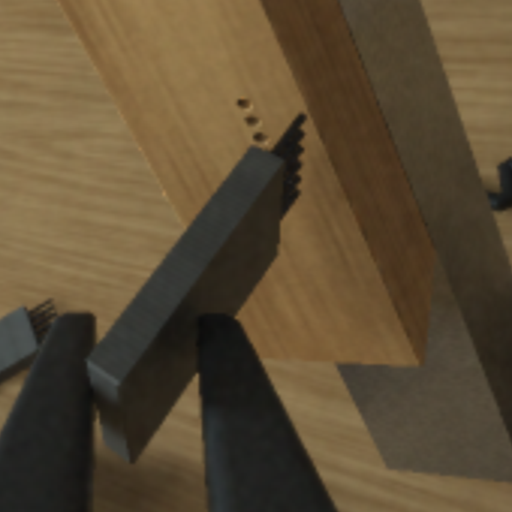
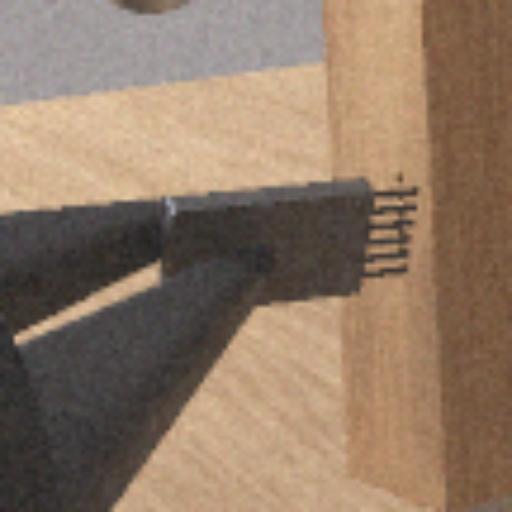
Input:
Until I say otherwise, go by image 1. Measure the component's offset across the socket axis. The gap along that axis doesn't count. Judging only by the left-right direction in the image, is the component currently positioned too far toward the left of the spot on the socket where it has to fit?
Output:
No

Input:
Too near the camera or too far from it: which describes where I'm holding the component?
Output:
Too near the camera.

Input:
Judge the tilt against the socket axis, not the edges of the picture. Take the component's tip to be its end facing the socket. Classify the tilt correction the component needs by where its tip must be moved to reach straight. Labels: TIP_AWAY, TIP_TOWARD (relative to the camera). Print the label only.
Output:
TIP_AWAY

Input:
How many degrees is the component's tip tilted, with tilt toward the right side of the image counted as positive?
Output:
17.2°

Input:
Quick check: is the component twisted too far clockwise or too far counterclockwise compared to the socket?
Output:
clockwise
